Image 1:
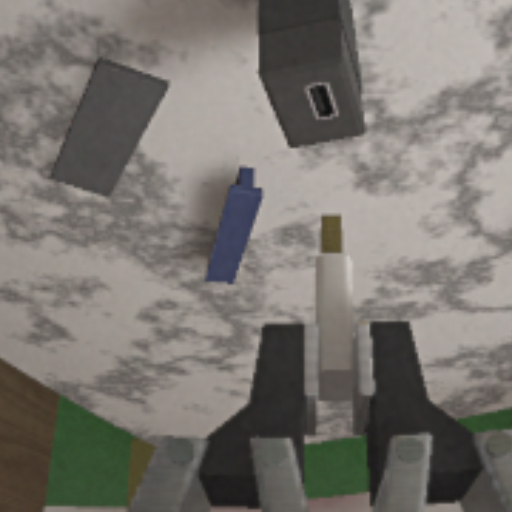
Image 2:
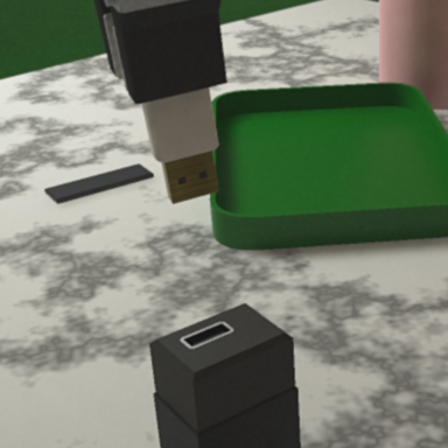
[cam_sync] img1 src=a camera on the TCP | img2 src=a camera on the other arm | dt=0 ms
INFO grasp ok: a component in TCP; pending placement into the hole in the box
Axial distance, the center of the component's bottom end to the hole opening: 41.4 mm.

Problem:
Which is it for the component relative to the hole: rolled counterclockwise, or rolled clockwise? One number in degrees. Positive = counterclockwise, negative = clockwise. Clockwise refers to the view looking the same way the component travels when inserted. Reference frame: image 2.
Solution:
-15
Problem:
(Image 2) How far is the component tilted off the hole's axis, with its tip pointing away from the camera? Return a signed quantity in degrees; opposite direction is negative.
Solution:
3
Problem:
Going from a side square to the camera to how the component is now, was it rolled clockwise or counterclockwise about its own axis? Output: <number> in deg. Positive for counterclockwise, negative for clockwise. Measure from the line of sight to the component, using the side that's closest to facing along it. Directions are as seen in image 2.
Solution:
12
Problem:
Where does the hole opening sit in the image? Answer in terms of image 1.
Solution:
(322,101)
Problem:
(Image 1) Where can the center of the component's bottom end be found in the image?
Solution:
(330,230)
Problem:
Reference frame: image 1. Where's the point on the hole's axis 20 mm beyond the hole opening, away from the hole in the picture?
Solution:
(325,158)
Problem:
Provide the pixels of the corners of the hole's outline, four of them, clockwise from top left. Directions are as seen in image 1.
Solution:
(307,87), (325,83), (335,114), (318,117)
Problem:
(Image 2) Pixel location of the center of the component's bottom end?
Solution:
(193,194)
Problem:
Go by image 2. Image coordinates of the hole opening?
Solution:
(207,334)
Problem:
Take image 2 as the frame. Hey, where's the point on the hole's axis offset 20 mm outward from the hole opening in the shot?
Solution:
(201,270)
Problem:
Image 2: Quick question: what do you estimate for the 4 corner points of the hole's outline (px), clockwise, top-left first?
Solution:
(182,339), (221,323), (231,330), (191,347)
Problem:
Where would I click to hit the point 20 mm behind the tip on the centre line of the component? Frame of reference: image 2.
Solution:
(180,120)
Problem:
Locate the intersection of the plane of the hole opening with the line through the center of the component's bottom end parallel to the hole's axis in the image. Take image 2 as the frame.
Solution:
(207,334)
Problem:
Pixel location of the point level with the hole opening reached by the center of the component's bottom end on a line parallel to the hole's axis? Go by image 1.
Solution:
(322,101)
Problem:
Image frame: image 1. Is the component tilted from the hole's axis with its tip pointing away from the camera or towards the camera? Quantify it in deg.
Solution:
away, 5°
